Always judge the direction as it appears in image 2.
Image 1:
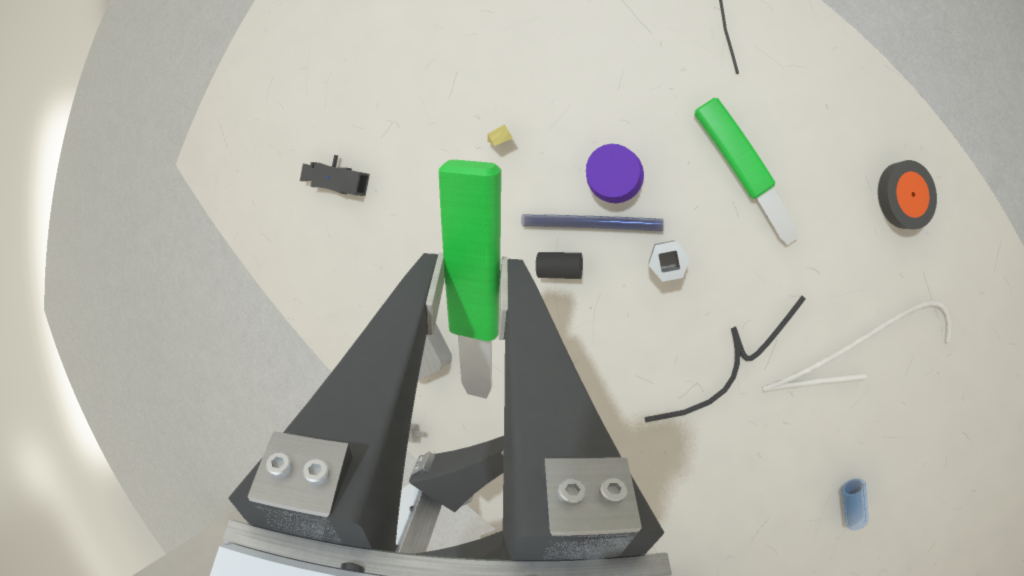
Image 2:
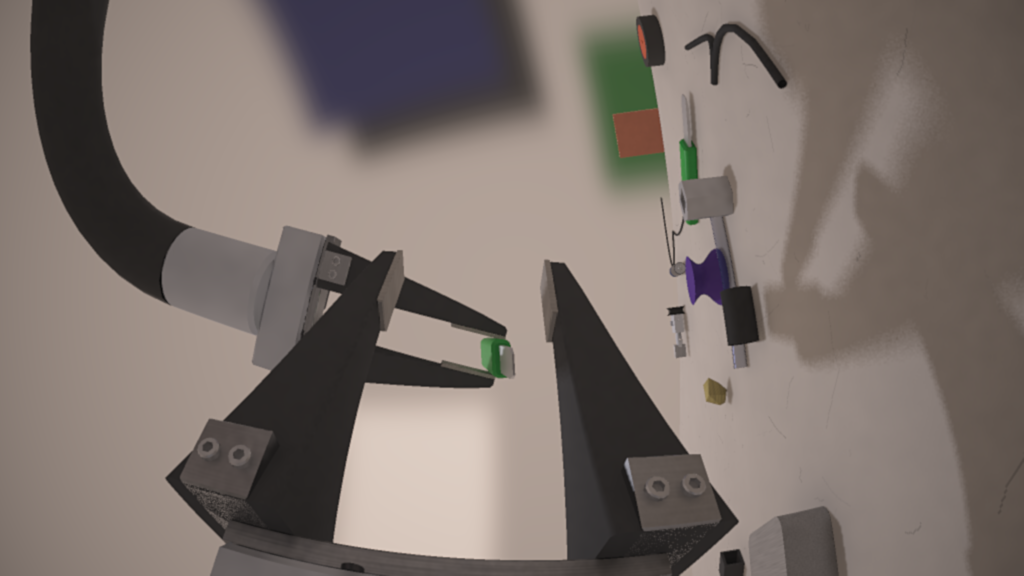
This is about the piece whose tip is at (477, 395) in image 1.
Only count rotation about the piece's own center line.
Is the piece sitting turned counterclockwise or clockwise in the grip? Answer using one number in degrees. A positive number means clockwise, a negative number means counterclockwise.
-17
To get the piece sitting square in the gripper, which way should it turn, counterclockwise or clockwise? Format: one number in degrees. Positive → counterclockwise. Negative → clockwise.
-17
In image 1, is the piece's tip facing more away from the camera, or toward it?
away
